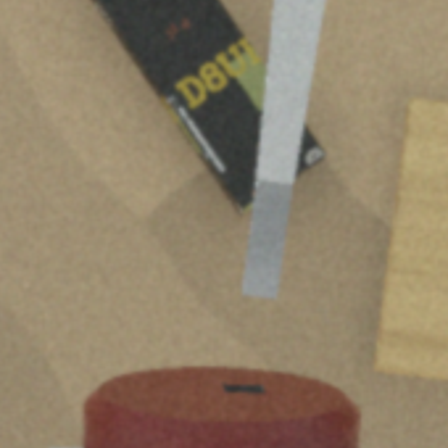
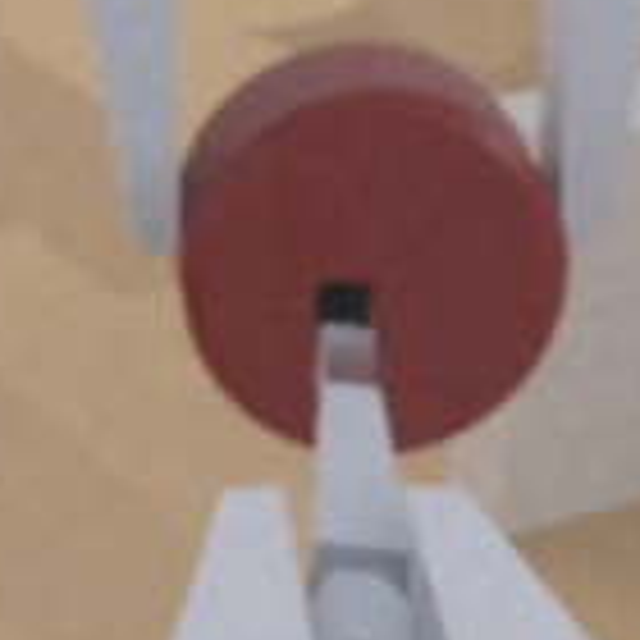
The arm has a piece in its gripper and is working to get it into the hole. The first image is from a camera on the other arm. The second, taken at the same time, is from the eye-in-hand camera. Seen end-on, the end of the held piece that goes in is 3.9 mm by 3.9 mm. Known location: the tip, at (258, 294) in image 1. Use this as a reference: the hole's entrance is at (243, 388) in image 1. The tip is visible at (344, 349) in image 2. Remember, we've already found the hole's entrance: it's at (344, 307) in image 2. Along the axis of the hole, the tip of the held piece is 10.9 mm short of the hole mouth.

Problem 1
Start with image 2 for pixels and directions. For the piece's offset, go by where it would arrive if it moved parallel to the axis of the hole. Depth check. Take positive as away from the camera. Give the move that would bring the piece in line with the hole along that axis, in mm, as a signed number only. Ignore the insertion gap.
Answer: +0.8
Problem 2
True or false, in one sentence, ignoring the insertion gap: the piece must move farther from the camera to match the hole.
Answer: True, it must move farther from the camera.
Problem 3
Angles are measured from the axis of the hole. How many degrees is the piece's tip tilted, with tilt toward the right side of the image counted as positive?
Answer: 5°
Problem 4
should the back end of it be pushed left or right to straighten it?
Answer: right
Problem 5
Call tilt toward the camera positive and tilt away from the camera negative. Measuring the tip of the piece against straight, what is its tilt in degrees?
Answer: -2°
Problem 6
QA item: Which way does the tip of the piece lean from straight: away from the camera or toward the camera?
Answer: The tip leans 2° away from the camera.
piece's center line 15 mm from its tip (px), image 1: (277, 159)
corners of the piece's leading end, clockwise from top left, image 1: (241, 289), (276, 293), (276, 299), (241, 294)
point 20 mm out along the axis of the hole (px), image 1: (250, 212)
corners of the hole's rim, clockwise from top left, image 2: (317, 281), (372, 281), (370, 333), (315, 334)
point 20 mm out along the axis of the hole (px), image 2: (374, 398)
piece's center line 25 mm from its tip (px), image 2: (351, 474)
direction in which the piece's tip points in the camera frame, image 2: [0.05, -0.37, 0.93]
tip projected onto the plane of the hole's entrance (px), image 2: (329, 302)
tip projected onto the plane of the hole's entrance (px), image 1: (255, 389)
